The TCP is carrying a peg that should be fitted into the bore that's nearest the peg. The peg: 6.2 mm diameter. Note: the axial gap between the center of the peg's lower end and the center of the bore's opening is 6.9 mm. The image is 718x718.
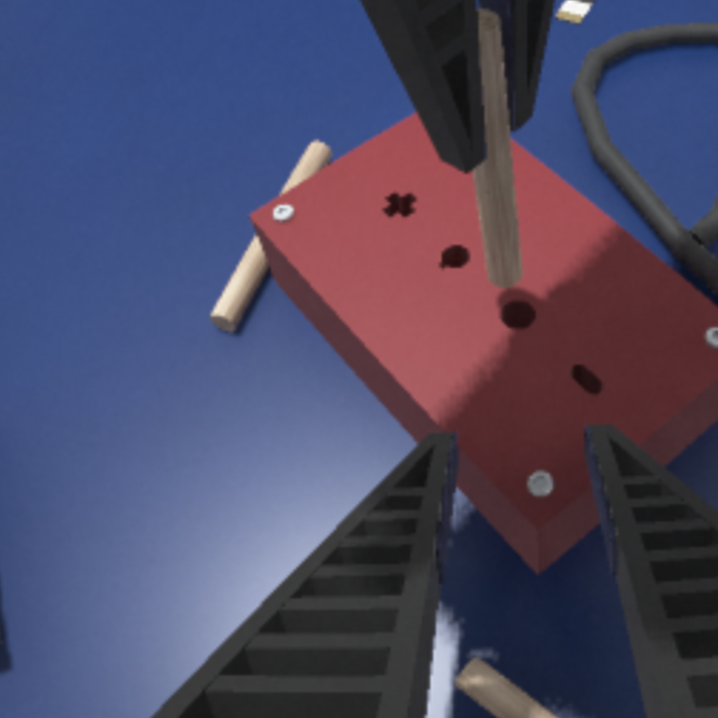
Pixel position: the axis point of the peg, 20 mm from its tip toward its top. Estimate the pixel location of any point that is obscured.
x=495, y=194

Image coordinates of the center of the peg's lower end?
x=505, y=273

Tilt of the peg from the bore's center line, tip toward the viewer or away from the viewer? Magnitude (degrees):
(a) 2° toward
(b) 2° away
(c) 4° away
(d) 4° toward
a

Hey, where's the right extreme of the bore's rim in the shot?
x=535, y=313

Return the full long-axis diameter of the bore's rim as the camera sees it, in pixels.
36 px

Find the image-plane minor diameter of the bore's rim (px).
29 px

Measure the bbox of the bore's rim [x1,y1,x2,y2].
[499, 300, 535, 329]

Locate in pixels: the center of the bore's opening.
x=517, y=314

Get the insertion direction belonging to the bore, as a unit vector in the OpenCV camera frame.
[0.01, 0.50, 0.87]

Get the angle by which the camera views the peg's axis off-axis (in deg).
39°

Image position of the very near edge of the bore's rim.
x=518, y=329

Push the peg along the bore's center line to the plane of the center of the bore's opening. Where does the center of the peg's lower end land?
x=506, y=296

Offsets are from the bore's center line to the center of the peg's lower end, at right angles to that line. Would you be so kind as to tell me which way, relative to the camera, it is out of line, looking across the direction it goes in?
Away from the camera

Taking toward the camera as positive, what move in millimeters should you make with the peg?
4 mm

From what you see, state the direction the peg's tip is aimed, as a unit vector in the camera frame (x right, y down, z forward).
[0.05, 0.53, 0.85]
